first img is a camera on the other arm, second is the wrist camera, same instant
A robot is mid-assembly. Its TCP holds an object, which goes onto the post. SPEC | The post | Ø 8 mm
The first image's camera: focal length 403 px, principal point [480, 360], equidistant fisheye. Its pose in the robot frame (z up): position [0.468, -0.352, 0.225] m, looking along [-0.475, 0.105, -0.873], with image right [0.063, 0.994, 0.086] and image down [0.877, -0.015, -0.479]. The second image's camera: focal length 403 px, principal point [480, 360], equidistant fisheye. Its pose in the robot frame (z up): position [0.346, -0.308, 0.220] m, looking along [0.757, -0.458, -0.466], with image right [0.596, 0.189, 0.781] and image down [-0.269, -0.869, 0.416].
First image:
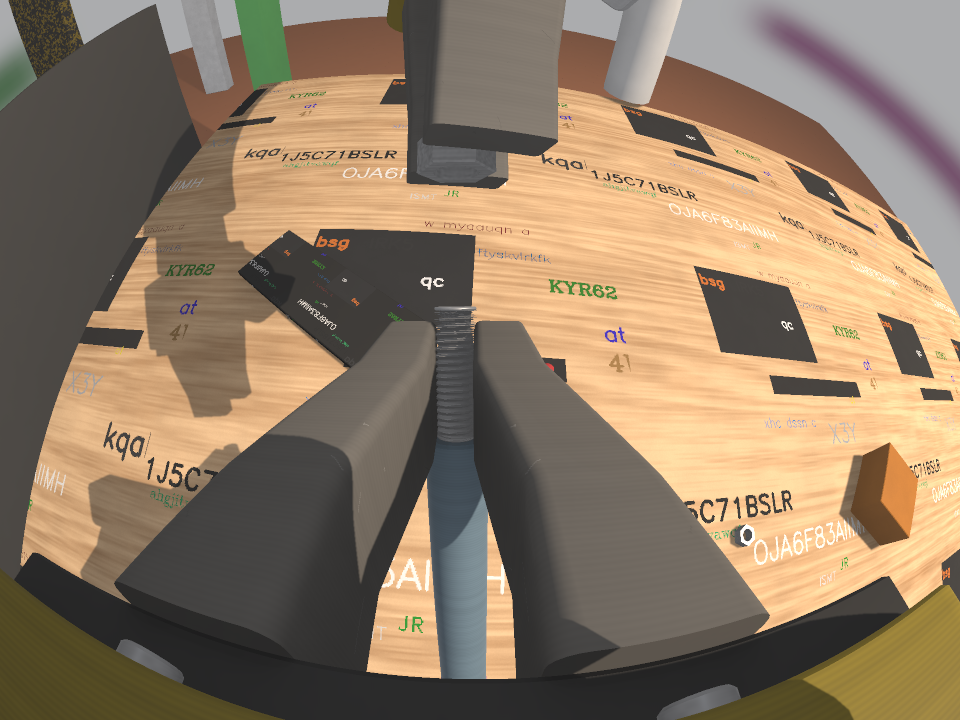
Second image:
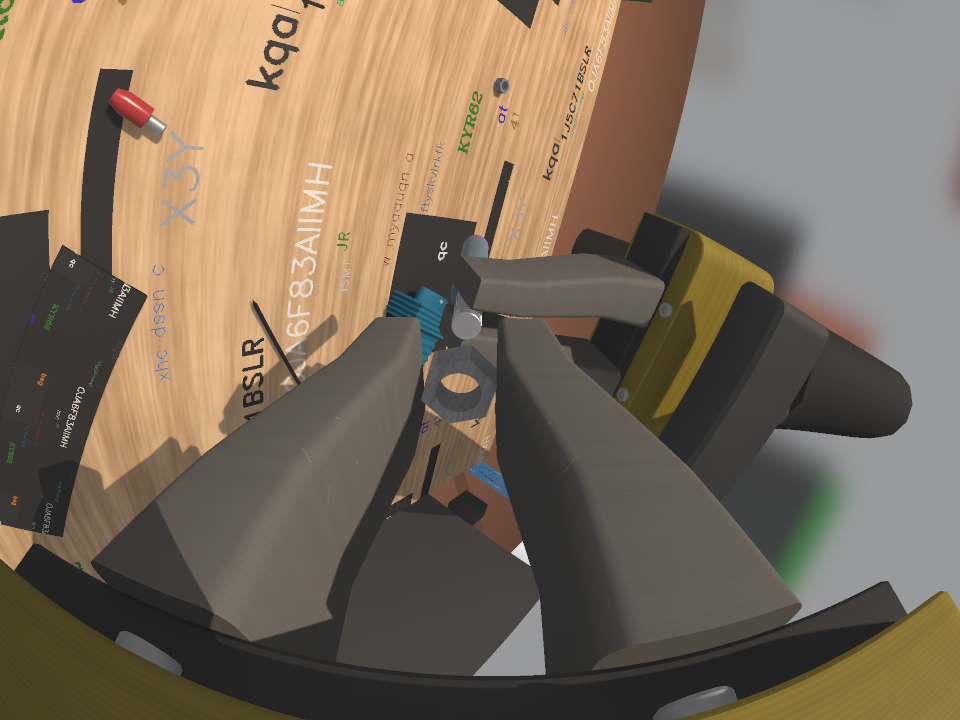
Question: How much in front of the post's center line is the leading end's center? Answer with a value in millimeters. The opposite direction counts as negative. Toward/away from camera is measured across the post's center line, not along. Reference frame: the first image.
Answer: 0.0
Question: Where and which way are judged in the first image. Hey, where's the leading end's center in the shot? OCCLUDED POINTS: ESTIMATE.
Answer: [456, 173]
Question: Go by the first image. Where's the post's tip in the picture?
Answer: [455, 306]
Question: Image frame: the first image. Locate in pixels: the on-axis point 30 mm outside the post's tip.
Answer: [456, 149]
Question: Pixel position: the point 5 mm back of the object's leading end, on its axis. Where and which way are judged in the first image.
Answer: [456, 148]
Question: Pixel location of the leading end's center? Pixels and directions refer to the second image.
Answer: [460, 375]
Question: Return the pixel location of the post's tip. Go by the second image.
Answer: [466, 326]
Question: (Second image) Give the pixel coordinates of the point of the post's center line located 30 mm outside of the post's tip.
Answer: [459, 388]
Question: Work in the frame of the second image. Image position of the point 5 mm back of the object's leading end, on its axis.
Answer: [459, 388]
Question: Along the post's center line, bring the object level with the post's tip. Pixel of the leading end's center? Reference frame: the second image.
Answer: [466, 326]
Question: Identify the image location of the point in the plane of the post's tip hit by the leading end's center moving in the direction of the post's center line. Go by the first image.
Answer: [455, 306]
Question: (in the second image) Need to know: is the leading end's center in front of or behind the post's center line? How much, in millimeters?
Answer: 0.1 mm in front
